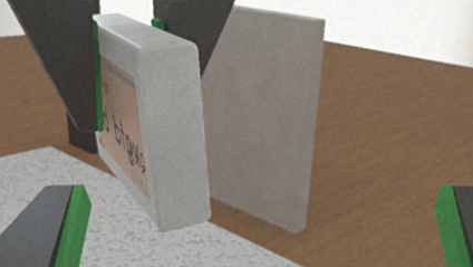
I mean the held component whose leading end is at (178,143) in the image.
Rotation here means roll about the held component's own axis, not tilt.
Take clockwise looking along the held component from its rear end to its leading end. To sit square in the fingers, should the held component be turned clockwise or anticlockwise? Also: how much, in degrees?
5° anticlockwise

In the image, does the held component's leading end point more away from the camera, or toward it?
toward

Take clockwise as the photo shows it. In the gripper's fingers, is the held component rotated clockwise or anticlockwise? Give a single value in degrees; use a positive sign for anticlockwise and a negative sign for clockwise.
5

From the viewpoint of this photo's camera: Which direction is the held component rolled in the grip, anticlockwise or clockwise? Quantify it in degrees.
5° anticlockwise

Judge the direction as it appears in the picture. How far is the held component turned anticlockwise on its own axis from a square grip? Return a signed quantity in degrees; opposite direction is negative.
5
